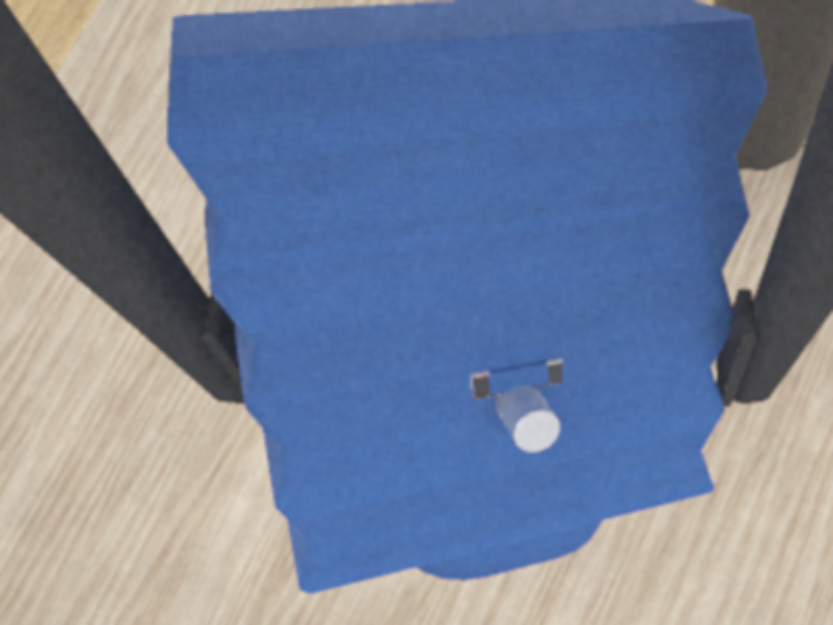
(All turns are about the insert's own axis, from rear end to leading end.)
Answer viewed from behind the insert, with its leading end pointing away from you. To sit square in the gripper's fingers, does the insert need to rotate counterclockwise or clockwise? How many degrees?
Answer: Clockwise, 21.3°
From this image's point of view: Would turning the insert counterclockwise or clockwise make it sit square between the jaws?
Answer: Clockwise
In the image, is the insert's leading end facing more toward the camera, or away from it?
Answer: Away
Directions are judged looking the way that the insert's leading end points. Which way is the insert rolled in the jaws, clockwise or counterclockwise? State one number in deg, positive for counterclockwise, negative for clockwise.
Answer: 21.3
